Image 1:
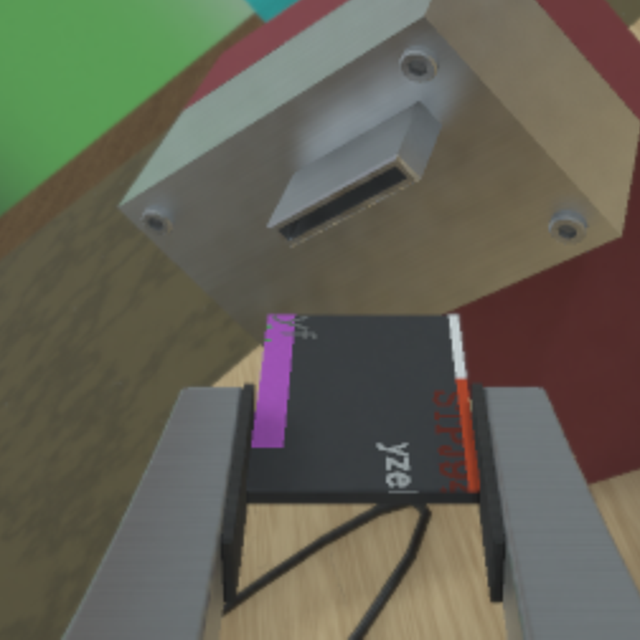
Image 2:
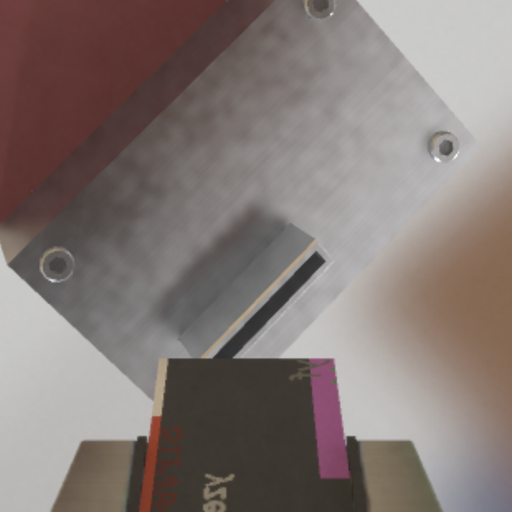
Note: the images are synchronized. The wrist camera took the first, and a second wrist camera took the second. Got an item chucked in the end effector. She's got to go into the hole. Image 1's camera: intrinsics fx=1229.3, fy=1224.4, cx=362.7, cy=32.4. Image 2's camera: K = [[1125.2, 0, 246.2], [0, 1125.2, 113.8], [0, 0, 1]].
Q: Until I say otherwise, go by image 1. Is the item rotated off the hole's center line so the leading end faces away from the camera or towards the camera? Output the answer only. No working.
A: Away
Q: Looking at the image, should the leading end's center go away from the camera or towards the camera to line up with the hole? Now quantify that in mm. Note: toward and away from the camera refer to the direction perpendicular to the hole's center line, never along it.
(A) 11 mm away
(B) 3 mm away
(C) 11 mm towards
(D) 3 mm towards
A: B
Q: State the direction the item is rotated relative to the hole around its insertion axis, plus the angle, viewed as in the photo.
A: clockwise, 41°
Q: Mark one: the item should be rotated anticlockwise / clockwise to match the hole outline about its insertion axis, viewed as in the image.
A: anticlockwise
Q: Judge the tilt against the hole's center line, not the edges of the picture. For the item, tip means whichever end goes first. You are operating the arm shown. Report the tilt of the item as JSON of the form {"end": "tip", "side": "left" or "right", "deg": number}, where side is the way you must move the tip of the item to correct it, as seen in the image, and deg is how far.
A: {"end": "tip", "side": "right", "deg": 11}
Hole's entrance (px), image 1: (340, 205)
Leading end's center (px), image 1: (363, 321)
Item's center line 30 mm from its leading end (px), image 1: (363, 484)
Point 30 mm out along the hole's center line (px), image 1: (267, 362)
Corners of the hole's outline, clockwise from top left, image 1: (277, 229), (395, 165), (407, 178), (288, 241)
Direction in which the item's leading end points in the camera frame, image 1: [0.00, -0.35, 0.94]
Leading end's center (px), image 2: (246, 364)
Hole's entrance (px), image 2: (267, 311)
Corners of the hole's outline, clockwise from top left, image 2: (316, 250), (326, 261), (218, 373), (207, 362)
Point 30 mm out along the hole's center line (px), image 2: (335, 374)
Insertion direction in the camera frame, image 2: [-0.28, -0.11, 0.95]
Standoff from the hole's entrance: 21 mm
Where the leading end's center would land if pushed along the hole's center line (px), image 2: (208, 321)
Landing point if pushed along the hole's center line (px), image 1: (405, 214)
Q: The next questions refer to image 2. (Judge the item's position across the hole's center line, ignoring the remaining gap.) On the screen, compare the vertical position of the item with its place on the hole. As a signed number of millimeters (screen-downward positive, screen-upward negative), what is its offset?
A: +1 mm
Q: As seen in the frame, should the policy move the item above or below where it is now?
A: Above
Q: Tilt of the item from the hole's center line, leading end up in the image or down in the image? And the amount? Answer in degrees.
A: Up, 14 degrees
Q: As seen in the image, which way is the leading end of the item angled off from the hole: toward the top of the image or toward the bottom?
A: top
